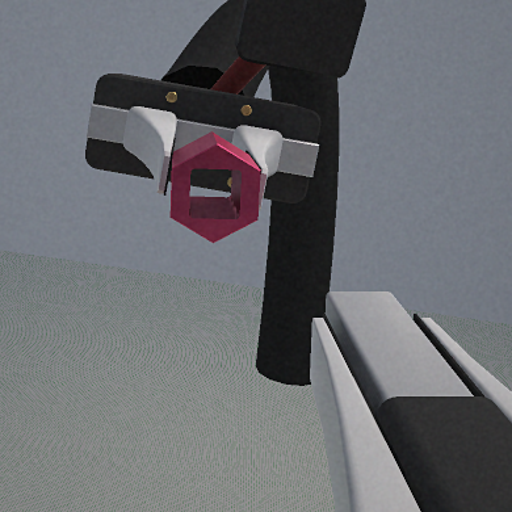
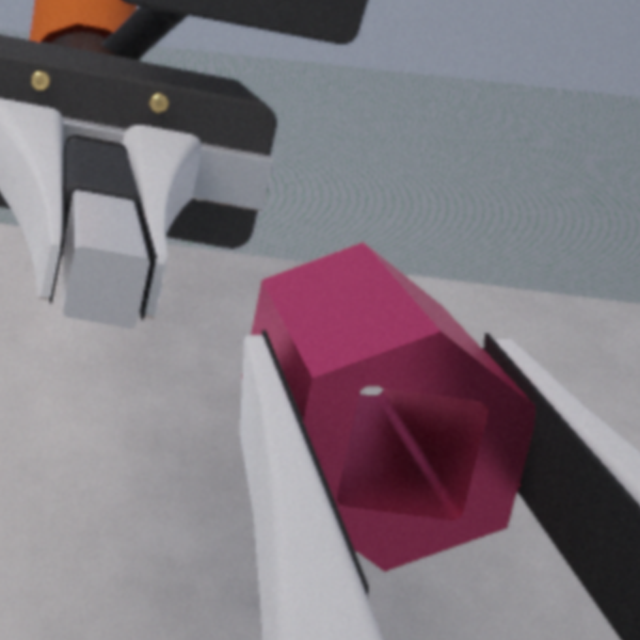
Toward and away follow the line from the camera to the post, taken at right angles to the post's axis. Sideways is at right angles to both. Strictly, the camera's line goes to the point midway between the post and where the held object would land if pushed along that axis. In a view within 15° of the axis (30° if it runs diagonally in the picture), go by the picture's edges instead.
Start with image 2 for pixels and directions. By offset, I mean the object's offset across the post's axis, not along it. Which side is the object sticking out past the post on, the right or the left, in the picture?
right
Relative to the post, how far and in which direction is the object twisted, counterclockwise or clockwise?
It's twisted 2.0° counterclockwise.
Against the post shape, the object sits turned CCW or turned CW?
CCW
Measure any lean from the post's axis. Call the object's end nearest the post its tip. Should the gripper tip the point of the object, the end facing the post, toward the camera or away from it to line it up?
Away from it
